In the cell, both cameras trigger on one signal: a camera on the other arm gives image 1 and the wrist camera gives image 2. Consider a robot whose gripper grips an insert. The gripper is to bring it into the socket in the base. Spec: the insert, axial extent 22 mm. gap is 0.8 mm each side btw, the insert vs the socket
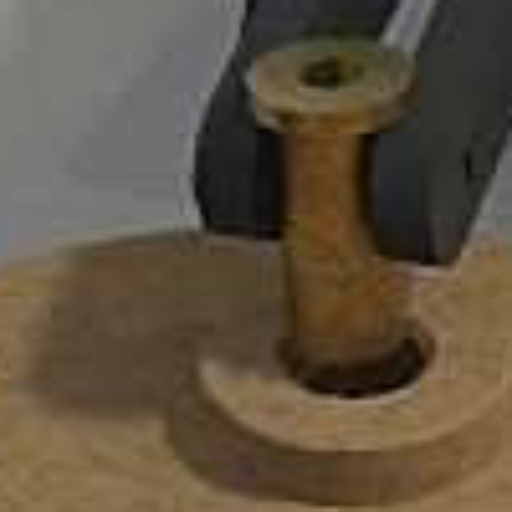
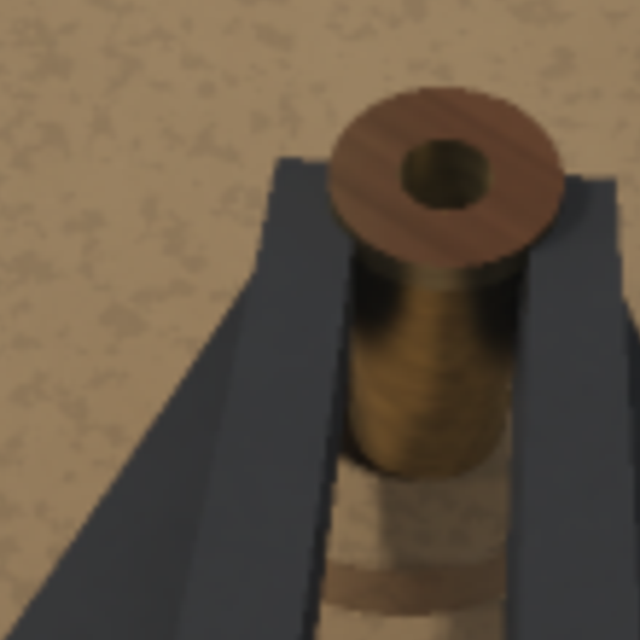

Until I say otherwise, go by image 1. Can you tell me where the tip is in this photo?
(346,331)

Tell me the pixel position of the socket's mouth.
(355,351)

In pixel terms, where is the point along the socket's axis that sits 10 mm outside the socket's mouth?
(349,239)

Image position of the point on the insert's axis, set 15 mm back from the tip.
(336,162)

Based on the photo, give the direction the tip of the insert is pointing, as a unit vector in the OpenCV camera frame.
[0.07, 0.90, 0.42]

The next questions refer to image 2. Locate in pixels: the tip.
(428,415)

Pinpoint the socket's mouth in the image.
(406,394)

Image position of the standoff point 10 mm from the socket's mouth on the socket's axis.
(412,294)

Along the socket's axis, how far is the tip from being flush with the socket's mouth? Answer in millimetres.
0.4 mm

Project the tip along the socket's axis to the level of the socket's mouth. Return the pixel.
(427,420)

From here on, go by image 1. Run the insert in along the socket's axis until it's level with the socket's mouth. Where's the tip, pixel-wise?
(346,336)

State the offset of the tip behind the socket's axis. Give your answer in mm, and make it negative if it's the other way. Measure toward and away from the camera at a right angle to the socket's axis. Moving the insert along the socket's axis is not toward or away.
2.1

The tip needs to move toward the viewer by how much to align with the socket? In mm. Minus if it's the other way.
2.1

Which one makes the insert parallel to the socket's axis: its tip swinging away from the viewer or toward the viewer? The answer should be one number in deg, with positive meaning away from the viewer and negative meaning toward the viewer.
0.0
